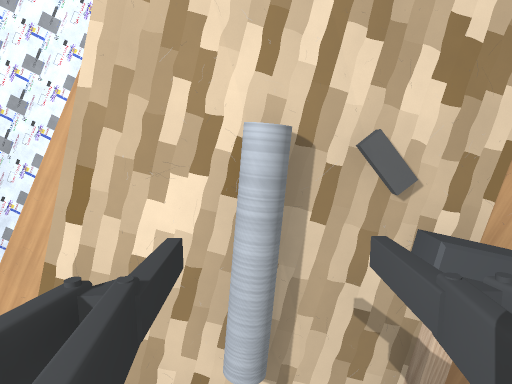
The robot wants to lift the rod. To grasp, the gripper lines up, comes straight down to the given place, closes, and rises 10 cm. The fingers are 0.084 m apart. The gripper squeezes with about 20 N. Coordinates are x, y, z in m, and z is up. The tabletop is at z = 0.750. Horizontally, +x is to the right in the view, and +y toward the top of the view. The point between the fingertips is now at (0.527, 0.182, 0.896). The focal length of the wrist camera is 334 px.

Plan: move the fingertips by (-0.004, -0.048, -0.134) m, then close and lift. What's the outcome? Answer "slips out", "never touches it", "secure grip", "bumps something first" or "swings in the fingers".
secure grip
